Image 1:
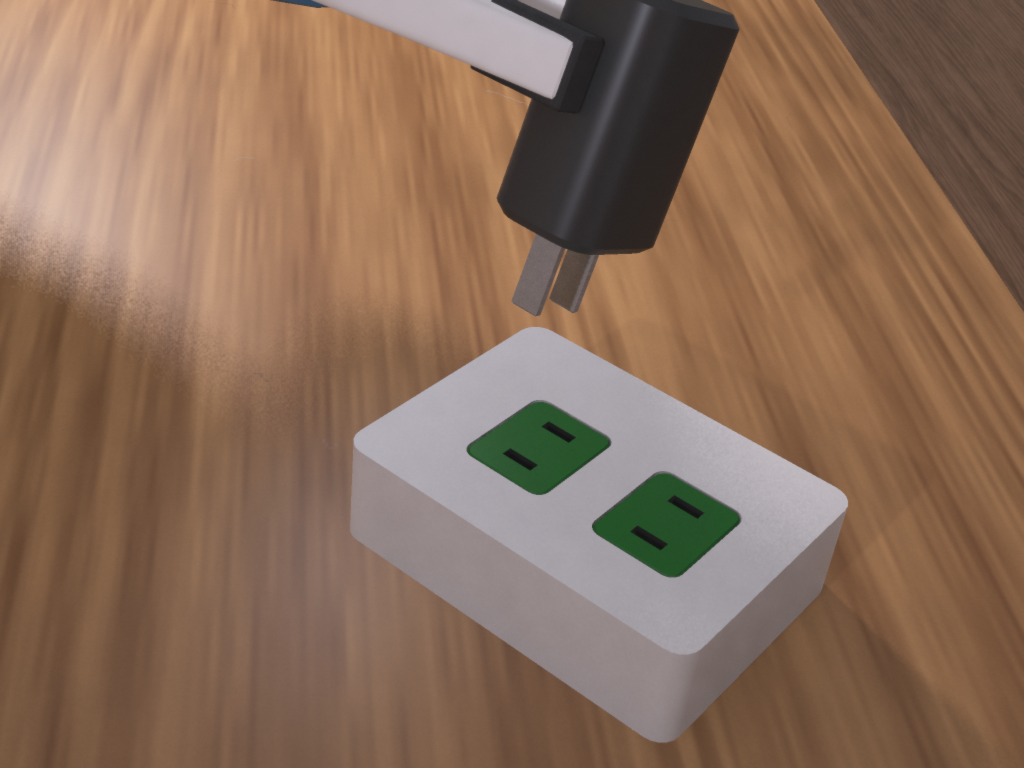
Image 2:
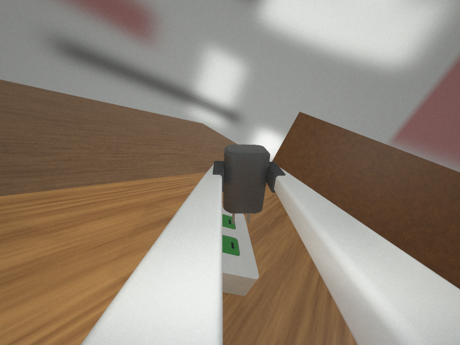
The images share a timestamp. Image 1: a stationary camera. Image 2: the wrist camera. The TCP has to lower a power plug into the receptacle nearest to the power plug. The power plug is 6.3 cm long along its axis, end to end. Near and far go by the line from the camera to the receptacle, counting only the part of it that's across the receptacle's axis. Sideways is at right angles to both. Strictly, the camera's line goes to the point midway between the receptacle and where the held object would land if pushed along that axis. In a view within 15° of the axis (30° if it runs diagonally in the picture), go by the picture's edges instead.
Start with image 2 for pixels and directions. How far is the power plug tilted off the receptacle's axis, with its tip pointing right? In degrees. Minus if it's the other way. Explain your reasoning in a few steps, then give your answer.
Tip at [240, 221]
50 mm back along its center line: [245, 166]
If it were straight, that would be at [268, 171]
The difference has a component of 22.6 px left
At about 1.39 px/mm, that's 22.6 / 1.39 = 16.3 mm
Its rear end leans asin(16.3 / 50) = 19° that way, so its tip points right
Answer: 19
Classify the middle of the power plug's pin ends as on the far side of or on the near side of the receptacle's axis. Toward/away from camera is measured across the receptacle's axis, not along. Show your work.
Image 2: tip at [240, 221], receptacle at [226, 243]
Image 1: tip at [544, 308], receptacle at [539, 445]
Let g be the gap along the axis, d the offset away from image 2's camera, and s the offset to the right in image 2
s ≈ 1.3 mm
In image 2 it looks 21.2 mm out along the axis: 0.73 g + 0.68 d = 21.2
In image 1 it looks 26.5 mm out along the axis: 0.78 g - 0.55 d - 0.31 s = 26.5
Solving: g = 32.1 mm, d = -3.3 mm
Answer: near side
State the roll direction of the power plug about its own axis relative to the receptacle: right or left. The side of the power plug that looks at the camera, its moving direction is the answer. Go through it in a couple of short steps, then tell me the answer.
Across its tip, its midline runs from [232, 221] to [249, 221]
Matched to the receptacle, that would run from [232, 221] to [248, 221]
So it's rolled about 2° left
Answer: left
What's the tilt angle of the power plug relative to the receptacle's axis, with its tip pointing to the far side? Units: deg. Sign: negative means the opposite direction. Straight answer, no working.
9
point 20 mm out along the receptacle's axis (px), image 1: [550, 367]
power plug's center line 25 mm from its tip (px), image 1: [588, 188]
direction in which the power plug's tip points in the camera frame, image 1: [-0.33, 0.88, 0.34]
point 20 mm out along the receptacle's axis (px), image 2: [234, 228]
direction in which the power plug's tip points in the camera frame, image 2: [-0.02, 0.91, 0.41]
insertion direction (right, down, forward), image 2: [-0.38, 0.85, 0.38]
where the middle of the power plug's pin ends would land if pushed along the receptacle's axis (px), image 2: [226, 247]
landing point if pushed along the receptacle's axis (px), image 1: [527, 436]
